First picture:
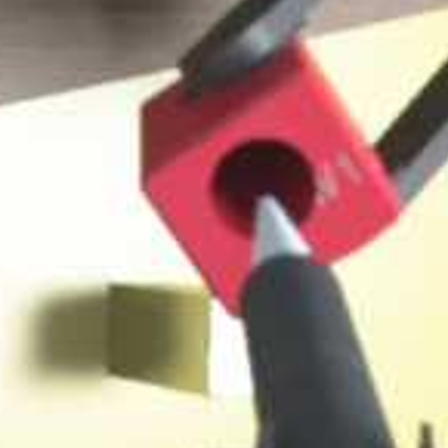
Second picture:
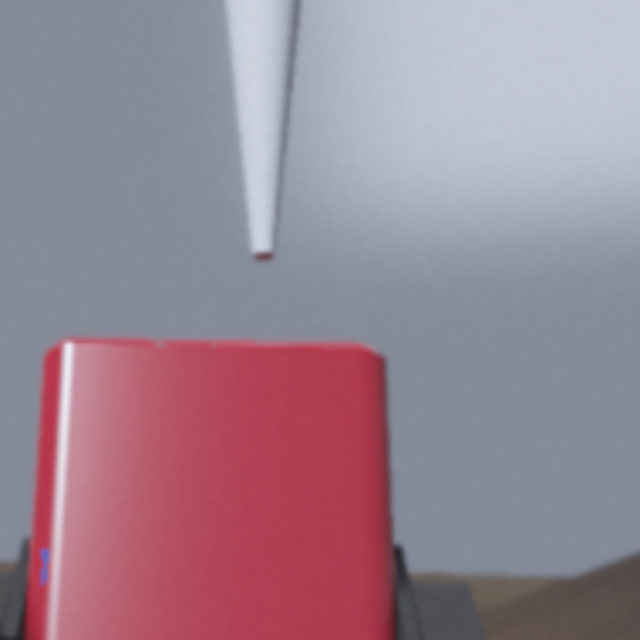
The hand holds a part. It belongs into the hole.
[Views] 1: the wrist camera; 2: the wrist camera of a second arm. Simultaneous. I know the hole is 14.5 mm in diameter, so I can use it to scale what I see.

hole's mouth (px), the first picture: (263, 189)
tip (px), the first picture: (266, 204)
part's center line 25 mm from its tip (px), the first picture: (281, 263)
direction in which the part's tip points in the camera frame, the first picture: [-0.10, -0.20, 0.98]
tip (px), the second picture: (263, 255)
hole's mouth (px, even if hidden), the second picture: (236, 421)
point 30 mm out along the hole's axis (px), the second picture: (239, 109)
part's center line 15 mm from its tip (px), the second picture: (263, 107)
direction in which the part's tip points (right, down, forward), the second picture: [-0.02, 0.84, -0.54]
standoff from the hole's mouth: 14.8 mm
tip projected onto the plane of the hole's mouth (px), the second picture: (263, 417)
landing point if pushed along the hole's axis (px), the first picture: (259, 174)
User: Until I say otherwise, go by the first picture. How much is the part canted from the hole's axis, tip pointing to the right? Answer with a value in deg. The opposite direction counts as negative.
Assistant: 0
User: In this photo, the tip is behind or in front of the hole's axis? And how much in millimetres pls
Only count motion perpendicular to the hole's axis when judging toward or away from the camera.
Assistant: 2.2 mm in front
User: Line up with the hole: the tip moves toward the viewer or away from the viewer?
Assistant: away
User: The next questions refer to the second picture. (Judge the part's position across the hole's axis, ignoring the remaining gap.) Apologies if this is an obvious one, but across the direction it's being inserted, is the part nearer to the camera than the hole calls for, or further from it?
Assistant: nearer
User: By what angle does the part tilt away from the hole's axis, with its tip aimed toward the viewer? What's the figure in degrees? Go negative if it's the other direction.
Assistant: 0
